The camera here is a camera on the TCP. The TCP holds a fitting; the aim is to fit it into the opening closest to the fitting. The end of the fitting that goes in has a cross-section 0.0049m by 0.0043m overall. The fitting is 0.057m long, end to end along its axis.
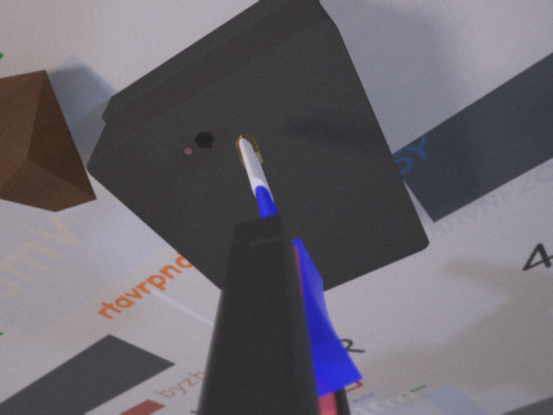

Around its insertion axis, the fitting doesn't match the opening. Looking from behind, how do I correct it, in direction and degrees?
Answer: Counter-clockwise by 6.7°
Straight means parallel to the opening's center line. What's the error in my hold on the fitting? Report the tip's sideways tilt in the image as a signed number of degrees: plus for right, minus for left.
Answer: -6.0°
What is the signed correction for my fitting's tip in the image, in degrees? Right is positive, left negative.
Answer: 6.0°
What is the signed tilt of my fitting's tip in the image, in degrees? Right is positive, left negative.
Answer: -6.0°
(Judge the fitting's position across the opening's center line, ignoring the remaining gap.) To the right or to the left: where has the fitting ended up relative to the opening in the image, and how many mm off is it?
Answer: To the right, 9.6 mm
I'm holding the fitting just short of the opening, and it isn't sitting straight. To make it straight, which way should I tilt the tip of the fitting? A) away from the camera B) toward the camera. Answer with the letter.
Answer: B
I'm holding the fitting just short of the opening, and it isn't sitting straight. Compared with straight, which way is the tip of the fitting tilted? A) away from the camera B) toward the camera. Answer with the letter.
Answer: A
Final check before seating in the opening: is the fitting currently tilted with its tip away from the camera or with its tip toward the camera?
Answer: It is tilted with its tip 3.7° away from the camera.
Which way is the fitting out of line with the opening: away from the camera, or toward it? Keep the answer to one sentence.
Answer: It is out of line toward the camera.
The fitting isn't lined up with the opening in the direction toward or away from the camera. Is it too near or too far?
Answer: Too near
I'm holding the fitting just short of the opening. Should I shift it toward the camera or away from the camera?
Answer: I should shift it away from the camera.
